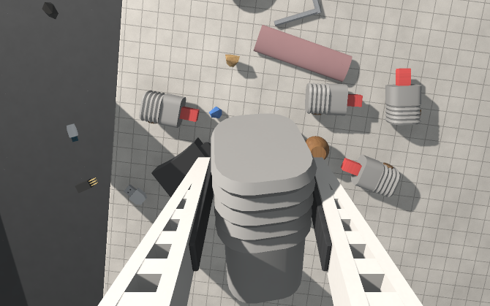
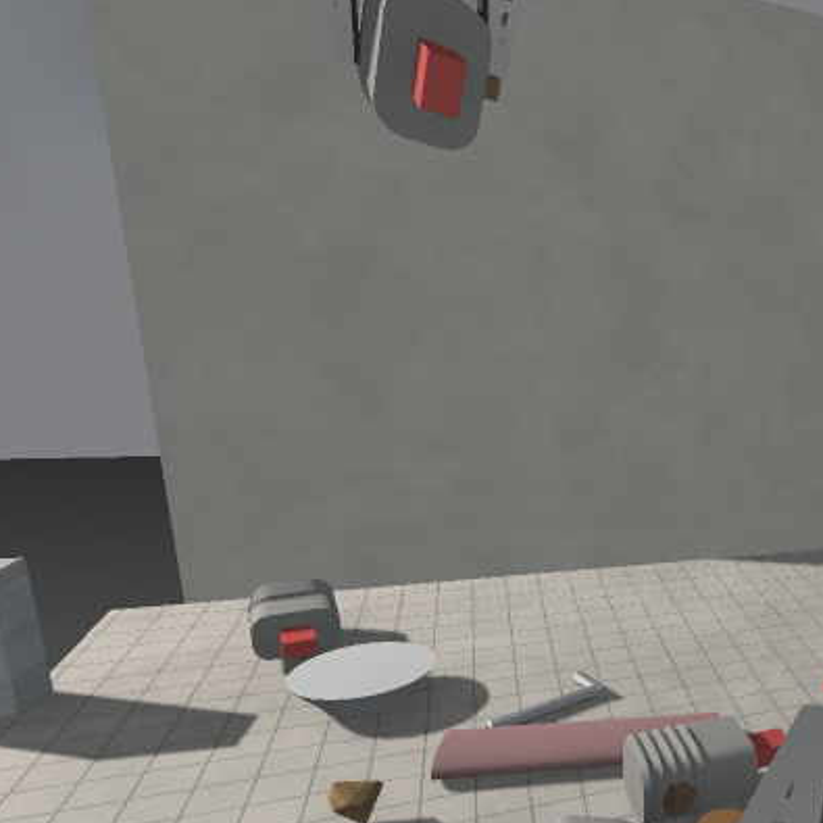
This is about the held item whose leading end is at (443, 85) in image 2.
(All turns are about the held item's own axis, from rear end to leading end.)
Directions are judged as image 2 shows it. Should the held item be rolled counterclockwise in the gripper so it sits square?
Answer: yes

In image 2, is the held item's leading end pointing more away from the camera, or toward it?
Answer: toward

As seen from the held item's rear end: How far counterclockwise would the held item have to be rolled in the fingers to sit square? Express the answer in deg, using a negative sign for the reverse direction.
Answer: -9.1

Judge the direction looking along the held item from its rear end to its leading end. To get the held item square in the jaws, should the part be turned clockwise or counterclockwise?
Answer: clockwise
